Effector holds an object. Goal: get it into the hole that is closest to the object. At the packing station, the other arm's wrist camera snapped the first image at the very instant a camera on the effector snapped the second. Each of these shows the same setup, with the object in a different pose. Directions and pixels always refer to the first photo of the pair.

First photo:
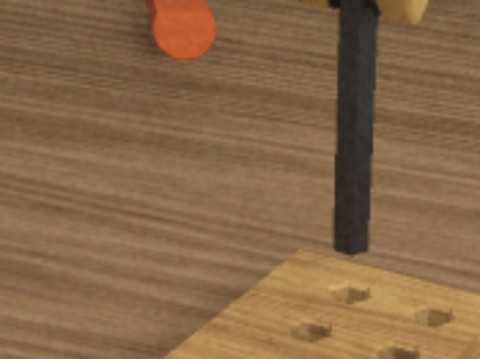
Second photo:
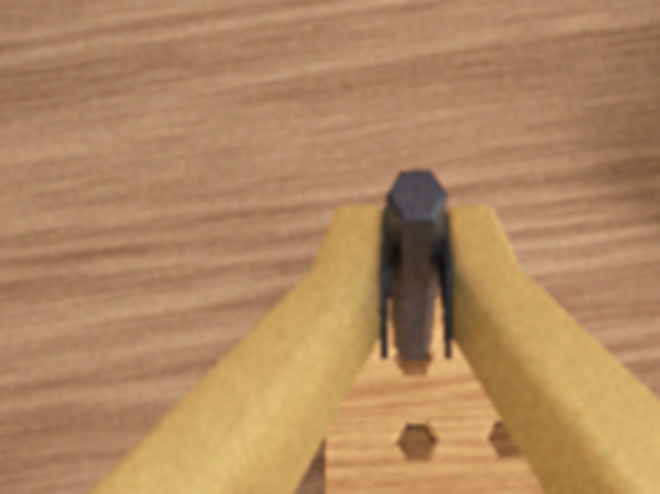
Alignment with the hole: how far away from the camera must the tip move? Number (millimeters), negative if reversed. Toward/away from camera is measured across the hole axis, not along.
0.0
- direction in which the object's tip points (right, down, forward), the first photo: [-0.07, 0.86, 0.50]

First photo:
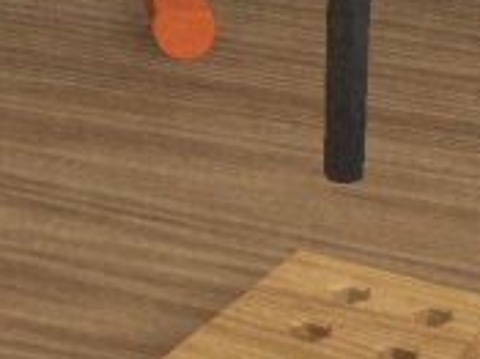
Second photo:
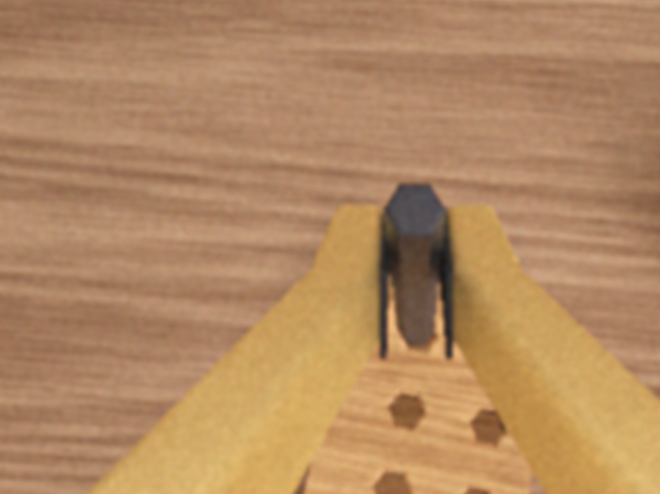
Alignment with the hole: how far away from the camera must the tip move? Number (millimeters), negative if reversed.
3.7
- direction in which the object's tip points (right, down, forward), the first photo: [-0.07, 0.86, 0.50]
